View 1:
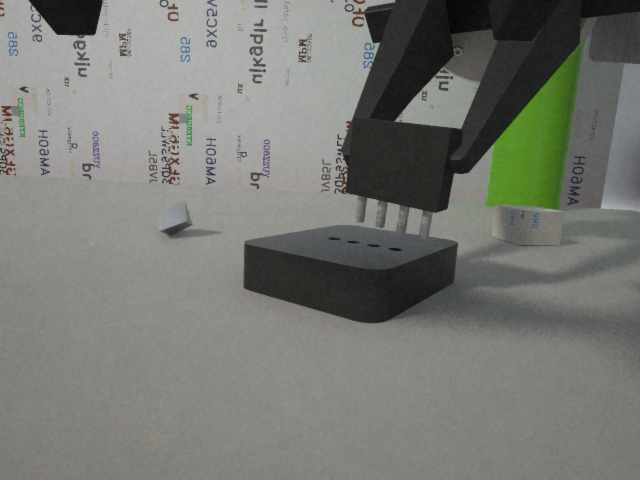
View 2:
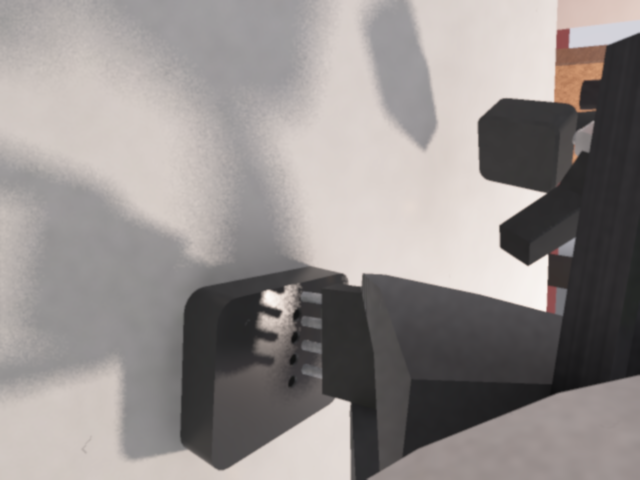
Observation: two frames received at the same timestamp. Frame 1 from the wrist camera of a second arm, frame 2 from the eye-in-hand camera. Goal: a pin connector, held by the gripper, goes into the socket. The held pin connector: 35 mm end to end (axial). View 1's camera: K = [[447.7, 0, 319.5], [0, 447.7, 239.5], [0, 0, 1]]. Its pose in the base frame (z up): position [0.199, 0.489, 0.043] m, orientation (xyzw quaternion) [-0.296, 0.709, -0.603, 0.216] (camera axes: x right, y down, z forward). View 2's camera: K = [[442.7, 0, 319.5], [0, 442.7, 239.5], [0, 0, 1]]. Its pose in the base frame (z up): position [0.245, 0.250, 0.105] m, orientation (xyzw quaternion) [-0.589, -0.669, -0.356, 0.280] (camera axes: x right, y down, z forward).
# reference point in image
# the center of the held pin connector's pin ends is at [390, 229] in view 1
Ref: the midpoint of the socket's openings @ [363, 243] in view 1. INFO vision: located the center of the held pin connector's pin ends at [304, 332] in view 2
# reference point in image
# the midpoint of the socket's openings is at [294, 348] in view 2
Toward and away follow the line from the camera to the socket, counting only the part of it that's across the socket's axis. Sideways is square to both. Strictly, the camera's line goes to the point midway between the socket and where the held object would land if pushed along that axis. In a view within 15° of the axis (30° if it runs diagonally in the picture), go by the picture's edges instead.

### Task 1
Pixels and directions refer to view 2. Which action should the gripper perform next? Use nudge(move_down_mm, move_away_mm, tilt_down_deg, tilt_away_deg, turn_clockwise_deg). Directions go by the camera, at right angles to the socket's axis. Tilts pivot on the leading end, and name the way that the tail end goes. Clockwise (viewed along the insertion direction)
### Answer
nudge(5.9, 6.3, 7, 0, 0)
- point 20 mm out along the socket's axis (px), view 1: [367, 185]
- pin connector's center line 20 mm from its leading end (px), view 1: [398, 169]
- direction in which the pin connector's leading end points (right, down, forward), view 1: [-0.10, 0.95, 0.28]
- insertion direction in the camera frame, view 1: [-0.05, 0.98, 0.18]
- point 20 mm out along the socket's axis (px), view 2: [343, 367]
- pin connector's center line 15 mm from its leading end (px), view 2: [343, 340]
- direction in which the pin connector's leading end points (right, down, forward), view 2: [-0.83, -0.04, 0.56]
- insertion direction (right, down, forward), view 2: [-0.79, -0.15, 0.59]
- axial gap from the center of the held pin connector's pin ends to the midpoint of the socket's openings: 6 mm
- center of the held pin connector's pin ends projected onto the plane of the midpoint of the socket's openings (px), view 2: [290, 328]
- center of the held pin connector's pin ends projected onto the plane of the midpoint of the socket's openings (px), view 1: [388, 246]

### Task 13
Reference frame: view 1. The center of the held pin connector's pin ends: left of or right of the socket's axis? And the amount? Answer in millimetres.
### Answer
9 mm right

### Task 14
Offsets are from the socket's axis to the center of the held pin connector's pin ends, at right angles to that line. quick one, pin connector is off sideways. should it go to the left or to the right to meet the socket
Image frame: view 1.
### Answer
to the left
